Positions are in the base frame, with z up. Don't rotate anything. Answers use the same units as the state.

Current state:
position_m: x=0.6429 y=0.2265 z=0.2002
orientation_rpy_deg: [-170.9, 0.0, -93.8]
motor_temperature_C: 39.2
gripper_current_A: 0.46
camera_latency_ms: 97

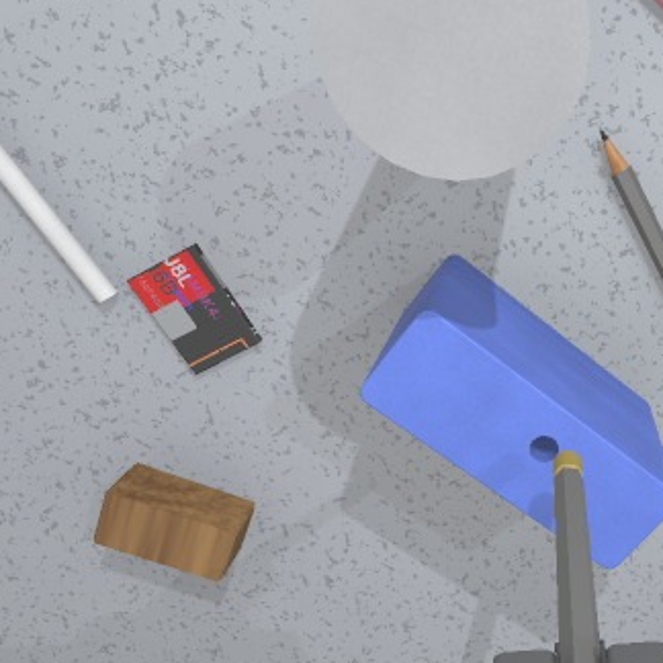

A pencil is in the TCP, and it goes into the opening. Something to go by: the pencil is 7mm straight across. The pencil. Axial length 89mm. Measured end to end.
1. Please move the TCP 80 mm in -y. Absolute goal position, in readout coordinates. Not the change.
x=0.6429 y=0.1465 z=0.2002
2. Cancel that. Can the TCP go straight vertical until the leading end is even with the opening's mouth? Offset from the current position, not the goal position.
x=0.0000 y=0.0000 z=-0.0177
